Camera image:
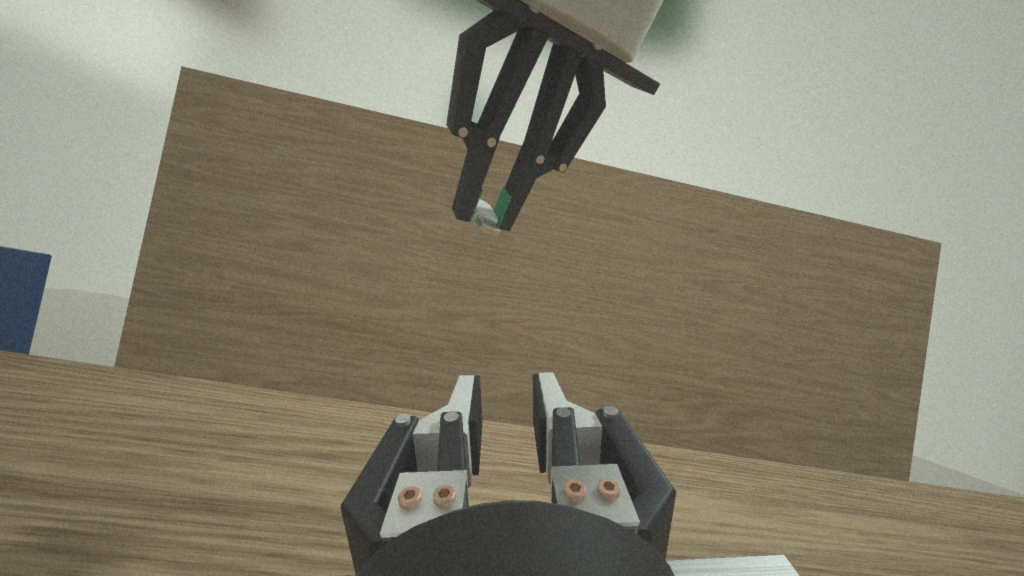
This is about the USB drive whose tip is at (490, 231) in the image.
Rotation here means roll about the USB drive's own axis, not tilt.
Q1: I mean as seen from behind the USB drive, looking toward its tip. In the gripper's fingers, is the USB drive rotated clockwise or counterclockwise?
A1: Counterclockwise
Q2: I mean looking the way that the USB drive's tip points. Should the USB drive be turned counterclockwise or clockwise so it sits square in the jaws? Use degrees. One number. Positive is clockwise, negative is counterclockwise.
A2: 10.1
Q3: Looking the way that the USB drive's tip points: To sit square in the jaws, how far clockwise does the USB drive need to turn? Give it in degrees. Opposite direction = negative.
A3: 10.1
